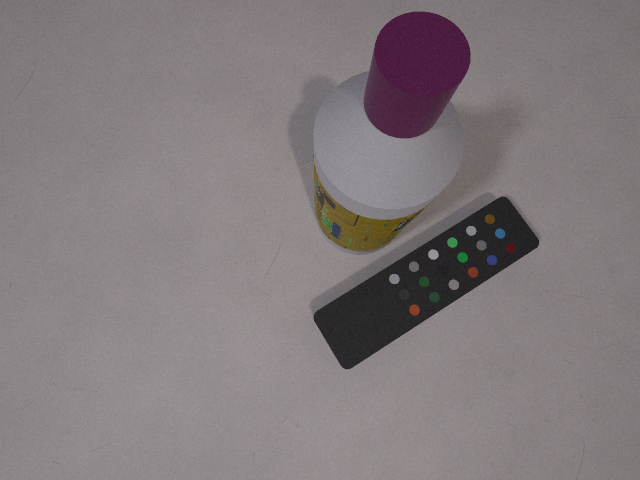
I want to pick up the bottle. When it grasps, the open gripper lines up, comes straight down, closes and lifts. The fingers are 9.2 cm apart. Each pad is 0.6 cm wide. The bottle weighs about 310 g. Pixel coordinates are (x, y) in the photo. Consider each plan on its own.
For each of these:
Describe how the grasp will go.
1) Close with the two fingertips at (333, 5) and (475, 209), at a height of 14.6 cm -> It's held firmly, and lifts cleanly.
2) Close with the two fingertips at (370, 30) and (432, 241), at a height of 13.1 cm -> It's held firmly, and lifts cleanly.
